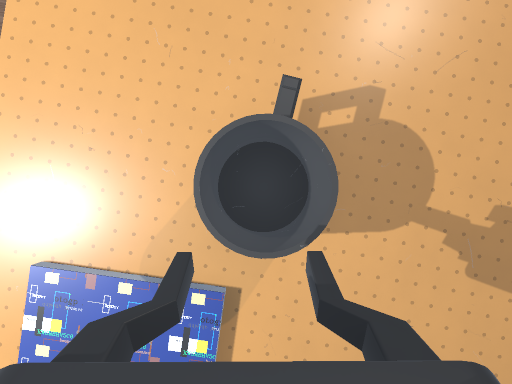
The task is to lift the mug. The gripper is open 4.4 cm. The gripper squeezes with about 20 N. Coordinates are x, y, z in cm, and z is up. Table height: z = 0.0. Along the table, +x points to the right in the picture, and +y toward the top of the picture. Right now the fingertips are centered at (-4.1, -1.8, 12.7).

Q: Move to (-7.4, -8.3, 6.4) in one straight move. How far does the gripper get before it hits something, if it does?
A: All the way

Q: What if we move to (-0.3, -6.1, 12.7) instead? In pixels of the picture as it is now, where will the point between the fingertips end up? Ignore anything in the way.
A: (347, 371)

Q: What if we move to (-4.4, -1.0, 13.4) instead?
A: (240, 244)

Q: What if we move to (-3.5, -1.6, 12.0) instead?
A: (263, 251)
